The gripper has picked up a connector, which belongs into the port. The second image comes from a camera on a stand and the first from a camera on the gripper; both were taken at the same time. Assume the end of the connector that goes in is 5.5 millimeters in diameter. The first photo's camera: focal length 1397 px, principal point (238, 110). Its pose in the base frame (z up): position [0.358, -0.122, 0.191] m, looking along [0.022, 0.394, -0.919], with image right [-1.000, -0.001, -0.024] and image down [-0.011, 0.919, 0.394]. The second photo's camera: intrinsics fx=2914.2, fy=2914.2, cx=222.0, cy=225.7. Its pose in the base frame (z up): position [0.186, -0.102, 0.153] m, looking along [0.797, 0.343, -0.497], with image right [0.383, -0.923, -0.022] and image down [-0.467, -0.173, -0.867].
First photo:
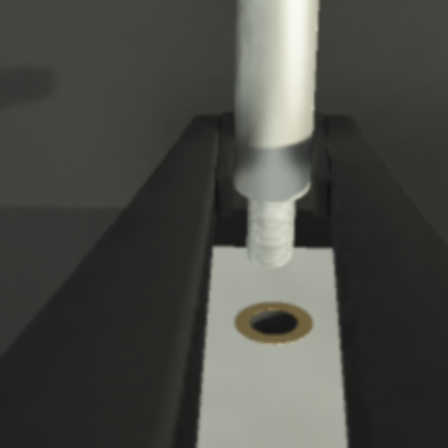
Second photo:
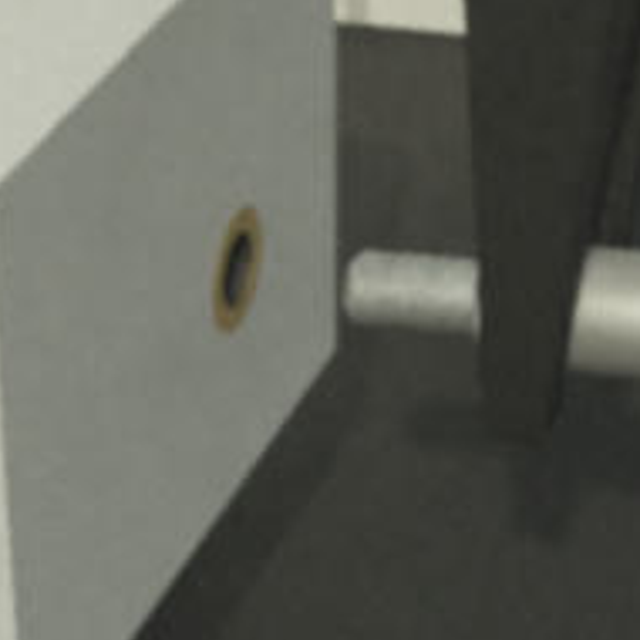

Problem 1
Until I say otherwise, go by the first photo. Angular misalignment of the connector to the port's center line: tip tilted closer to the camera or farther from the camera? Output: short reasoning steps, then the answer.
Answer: If it were straight, the connector would be seen about 61° from end-on
It's seen about 54° from end-on
Its rear end leans 61 - 54 = 7° closer to the camera, so its tip points farther from the camera
=> Farther

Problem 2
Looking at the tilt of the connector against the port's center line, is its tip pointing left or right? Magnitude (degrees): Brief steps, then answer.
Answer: Tip at (269, 258)
30 mm back along its center line: (276, 36)
If it were straight, that would be at (272, 24)
The difference has a component of 4.2 px right
At about 9.01 px/mm, that's 4.2 / 9.01 = 0.5 mm
Its rear end leans asin(0.5 / 30) = 1° that way, so its tip points left
=> Left, 1°
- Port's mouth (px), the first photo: (273, 322)
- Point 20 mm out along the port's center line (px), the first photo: (275, 176)
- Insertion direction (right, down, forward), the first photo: [0.00, 0.92, 0.39]
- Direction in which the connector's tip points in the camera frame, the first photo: [-0.01, 0.87, 0.50]
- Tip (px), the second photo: (353, 287)
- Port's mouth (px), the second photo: (237, 269)
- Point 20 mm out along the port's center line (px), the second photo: (495, 319)
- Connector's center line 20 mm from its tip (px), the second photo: (617, 313)
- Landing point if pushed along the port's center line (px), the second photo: (240, 265)
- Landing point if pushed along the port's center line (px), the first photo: (269, 322)
